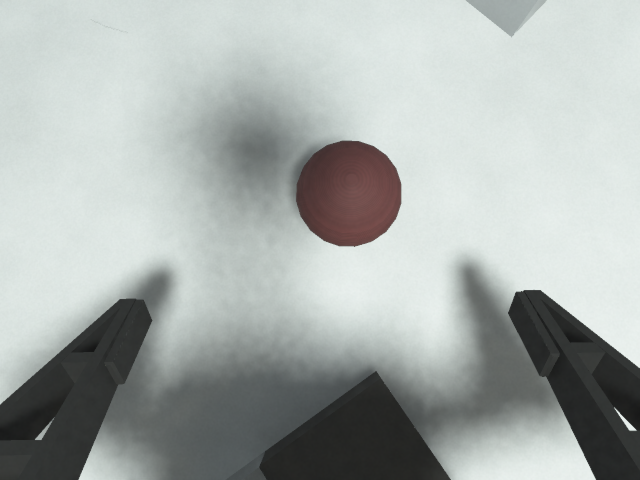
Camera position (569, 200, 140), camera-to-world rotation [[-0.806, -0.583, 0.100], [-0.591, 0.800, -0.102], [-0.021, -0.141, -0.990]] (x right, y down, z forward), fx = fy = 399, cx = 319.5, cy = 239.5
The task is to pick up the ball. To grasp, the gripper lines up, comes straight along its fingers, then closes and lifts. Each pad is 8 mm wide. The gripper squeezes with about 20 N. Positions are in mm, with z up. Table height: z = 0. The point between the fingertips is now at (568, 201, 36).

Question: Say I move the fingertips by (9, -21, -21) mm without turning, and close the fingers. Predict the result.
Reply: It slips out as the fingers close.
